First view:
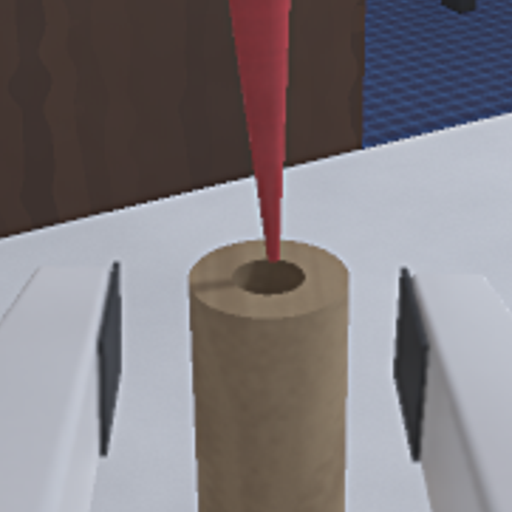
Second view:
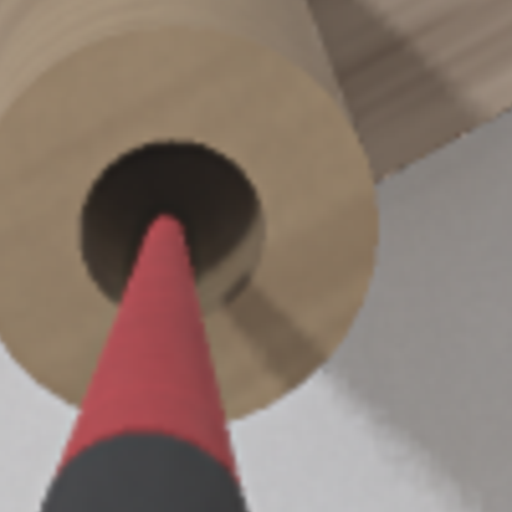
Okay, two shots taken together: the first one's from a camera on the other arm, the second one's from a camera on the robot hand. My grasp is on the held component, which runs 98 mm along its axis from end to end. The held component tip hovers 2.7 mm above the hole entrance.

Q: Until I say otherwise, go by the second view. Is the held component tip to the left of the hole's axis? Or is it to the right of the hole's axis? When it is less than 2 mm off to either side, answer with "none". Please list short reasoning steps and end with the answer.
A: Tip at [165, 233], hole at [172, 232]
Gap along the axis ≈ 2.7 mm
Pushed straight in, it lands at [164, 221]
Its miss has a component of 7.7 px to the left
Scale that way ≈ 18.95 px/mm
Offset = 7.7 / 18.95 = 0.4 mm
Answer: none
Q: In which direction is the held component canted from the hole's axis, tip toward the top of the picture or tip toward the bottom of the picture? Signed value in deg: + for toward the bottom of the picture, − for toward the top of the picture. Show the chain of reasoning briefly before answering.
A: Tip at [165, 233]
30 mm back along its center line: [151, 429]
If it were straight, that would be at [184, 384]
The difference has a component of 45.7 px toward the bottom of the picture
At about 21.73 px/mm, that's 45.7 / 21.73 = 2.1 mm
Its tail end leans asin(2.1 / 30) = 4° that way, so its tip points toward the top of the picture
Answer: -4
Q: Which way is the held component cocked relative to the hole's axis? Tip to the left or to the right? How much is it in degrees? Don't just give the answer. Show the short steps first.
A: Tip at [165, 233]
30 mm back along its center line: [151, 429]
If it were straight, that would be at [184, 384]
The difference has a component of 31.6 px to the left
At about 22.52 px/mm, that's 31.6 / 22.52 = 1.4 mm
Its tail end leans asin(1.4 / 30) = 3° that way, so its tip points to the right
Answer: 3° right
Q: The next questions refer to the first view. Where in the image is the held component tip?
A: [273, 258]
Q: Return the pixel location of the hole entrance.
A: [268, 276]
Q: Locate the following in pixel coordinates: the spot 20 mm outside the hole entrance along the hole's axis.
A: [267, 140]
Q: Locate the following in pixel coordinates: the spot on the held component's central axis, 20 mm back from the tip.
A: [265, 117]
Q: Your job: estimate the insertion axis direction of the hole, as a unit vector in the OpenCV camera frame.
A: [0.02, 0.88, 0.48]
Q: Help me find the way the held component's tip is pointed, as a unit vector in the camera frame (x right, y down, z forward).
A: [0.06, 0.91, 0.41]
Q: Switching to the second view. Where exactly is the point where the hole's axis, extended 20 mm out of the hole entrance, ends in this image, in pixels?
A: [184, 325]
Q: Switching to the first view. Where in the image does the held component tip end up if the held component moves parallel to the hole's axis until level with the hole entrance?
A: [273, 276]
